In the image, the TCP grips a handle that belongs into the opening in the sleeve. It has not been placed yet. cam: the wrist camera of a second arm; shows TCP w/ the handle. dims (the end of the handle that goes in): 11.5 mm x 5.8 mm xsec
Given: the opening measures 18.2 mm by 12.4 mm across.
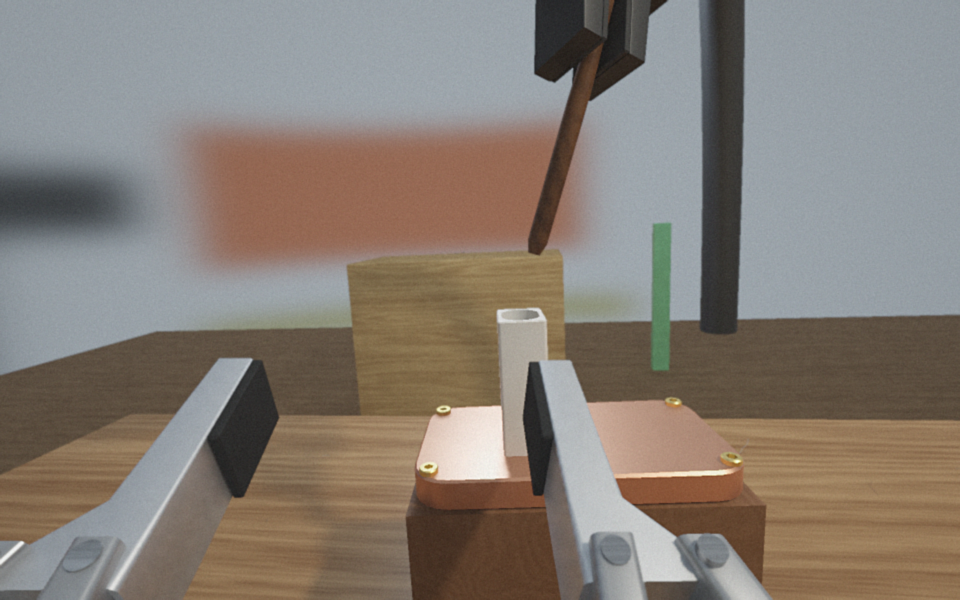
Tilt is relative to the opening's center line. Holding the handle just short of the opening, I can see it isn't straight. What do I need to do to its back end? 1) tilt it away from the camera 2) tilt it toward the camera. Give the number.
2
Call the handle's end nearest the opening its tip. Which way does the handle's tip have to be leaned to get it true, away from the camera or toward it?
Away
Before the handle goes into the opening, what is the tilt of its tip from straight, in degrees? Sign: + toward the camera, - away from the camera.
+2.5°
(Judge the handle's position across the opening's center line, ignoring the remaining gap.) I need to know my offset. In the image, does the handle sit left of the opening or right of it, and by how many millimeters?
Right of it, 5 mm
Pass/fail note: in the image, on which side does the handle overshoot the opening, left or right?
Right
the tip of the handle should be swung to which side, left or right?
right
